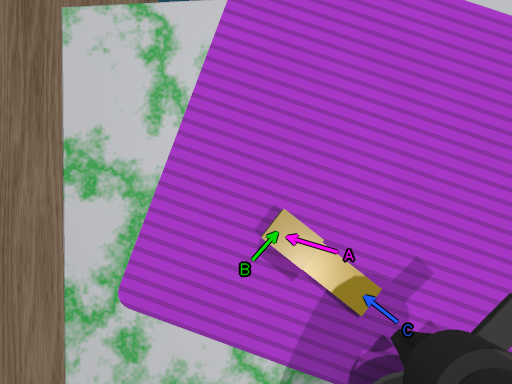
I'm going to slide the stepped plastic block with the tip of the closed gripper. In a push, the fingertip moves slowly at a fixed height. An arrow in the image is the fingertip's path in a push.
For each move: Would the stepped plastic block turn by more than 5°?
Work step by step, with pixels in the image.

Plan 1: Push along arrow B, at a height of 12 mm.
Center of mass: (305, 250)
Path: (253, 259) to (276, 233)
Looking along the push, its line passes 27 mm left of the center of mass.
Pushing on the left turns it clockwise.
Answer: Yes.
